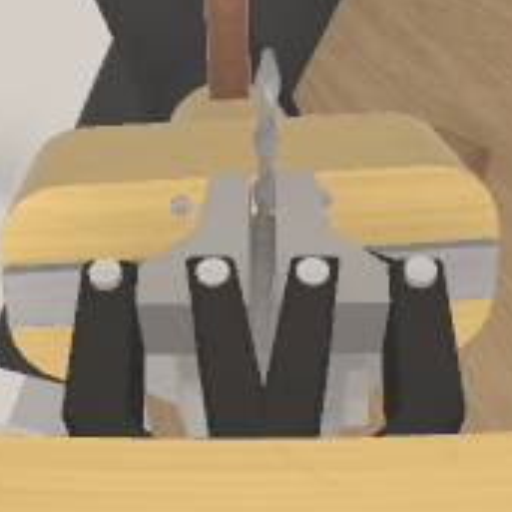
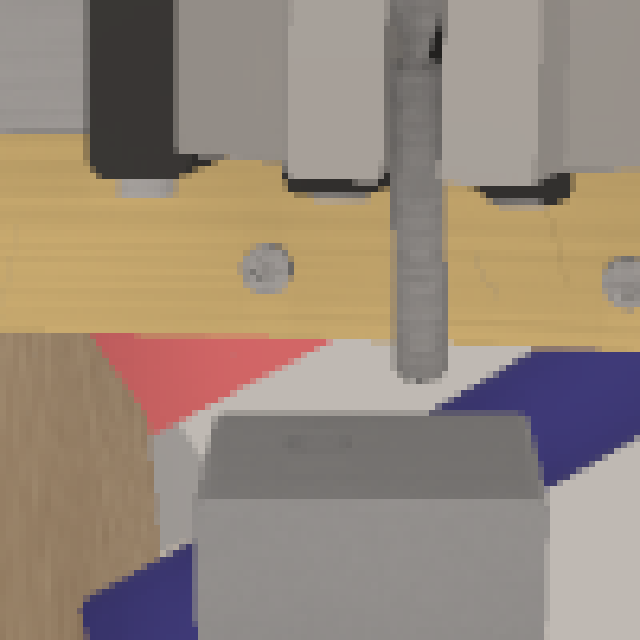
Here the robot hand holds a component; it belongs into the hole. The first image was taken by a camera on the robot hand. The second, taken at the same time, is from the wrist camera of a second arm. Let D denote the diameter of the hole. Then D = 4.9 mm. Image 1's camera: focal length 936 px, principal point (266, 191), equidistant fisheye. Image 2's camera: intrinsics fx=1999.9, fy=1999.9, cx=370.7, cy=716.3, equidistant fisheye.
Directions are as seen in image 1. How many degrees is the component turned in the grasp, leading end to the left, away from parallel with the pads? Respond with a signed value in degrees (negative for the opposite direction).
1.5
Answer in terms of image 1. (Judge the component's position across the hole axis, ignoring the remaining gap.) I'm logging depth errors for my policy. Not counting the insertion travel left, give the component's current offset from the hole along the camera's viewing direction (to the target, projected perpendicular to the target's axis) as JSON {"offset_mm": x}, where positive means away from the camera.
{"offset_mm": -5}
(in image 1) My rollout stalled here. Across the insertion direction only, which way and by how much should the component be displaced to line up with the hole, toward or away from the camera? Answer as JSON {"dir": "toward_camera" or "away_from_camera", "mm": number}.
{"dir": "away_from_camera", "mm": 5}
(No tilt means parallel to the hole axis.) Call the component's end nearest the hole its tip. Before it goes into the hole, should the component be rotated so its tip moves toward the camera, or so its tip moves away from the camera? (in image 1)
It should be rotated so its tip moves away from the camera.
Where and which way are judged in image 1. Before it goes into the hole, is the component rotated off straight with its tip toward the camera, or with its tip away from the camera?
It's rotated with its tip toward the camera.
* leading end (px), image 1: (260, 326)
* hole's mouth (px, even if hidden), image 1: (298, 320)
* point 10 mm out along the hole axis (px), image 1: (300, 282)
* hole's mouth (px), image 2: (319, 443)
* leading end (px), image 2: (421, 374)
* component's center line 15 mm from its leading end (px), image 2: (418, 174)
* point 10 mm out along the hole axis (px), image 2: (317, 305)
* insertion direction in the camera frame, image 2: [0.00, 0.90, 0.44]
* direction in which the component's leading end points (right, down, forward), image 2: [0.03, 0.83, 0.55]
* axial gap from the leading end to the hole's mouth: 4 mm
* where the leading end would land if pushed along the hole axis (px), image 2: (420, 425)
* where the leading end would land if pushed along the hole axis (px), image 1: (260, 340)
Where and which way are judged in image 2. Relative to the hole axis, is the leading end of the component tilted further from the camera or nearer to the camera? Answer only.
further
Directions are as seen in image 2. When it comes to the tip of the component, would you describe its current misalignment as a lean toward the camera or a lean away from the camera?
Away
